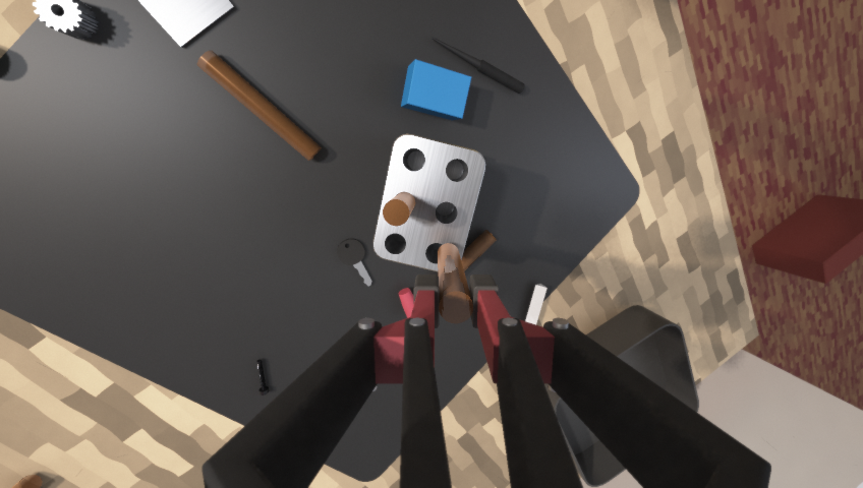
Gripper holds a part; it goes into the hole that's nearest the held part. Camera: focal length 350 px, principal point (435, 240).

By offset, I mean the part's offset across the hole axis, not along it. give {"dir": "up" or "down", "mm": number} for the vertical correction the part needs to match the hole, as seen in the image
{"dir": "down", "mm": 2}

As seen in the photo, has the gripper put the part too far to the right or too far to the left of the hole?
It has put it too far to the right.

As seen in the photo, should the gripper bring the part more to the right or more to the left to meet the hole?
It should bring it more to the left.
